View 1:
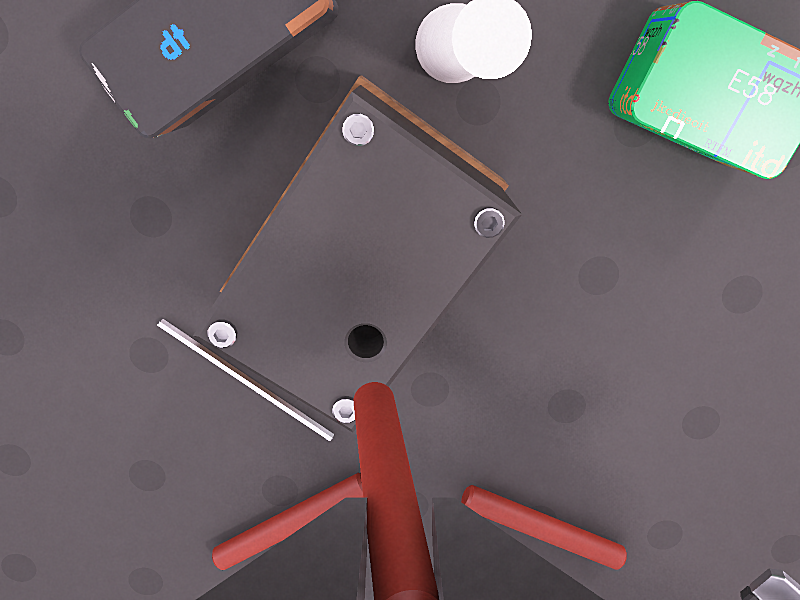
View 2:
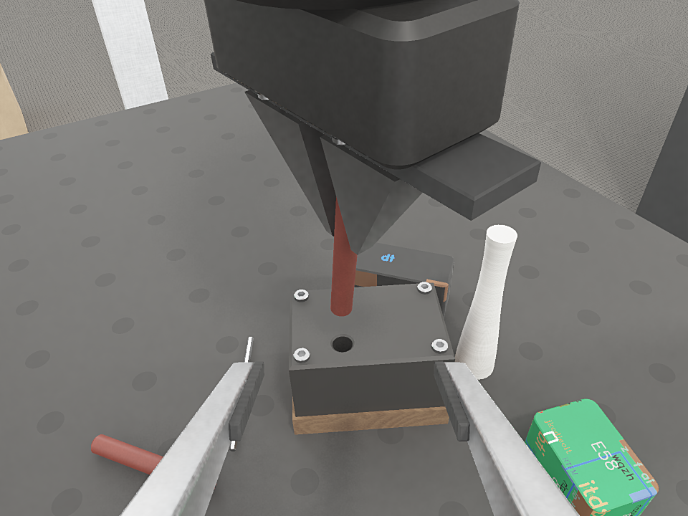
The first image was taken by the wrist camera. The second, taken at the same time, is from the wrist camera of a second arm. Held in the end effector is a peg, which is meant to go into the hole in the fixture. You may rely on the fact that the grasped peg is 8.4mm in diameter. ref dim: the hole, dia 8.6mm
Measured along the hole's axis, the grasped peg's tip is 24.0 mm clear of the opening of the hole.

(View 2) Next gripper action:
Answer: Swing the peg's tail end 4° left and 5° to the far side, pivoting on its tip. Move the peg 3 mm to the far side. Then slide it straight in.
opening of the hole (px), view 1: [365, 343]
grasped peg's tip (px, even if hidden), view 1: [373, 398]
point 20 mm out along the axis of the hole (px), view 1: [361, 380]
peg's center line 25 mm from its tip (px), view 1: [384, 465]
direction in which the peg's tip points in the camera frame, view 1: [-0.11, -0.33, 0.94]
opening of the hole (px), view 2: [342, 343]
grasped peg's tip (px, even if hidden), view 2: [341, 309]
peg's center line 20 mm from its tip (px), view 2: [343, 274]
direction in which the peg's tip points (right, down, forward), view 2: [-0.05, 0.70, 0.71]
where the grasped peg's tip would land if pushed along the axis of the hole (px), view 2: [342, 349]
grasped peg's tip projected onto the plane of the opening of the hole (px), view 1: [377, 351]
